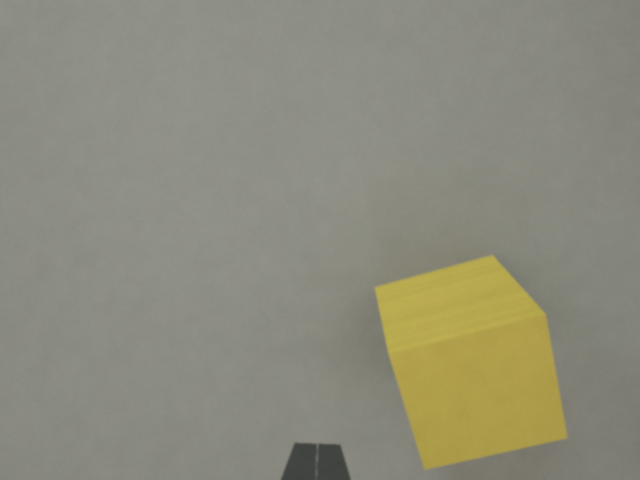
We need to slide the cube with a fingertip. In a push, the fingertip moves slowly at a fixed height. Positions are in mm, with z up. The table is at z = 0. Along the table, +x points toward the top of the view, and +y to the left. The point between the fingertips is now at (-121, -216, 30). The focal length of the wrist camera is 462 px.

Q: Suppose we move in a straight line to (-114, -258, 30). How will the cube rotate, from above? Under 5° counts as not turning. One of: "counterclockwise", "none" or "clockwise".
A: counterclockwise

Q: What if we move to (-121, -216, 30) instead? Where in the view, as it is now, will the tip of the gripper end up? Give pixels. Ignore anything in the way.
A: (316, 461)

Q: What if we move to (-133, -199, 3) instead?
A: (265, 425)

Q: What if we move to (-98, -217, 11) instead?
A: (321, 349)
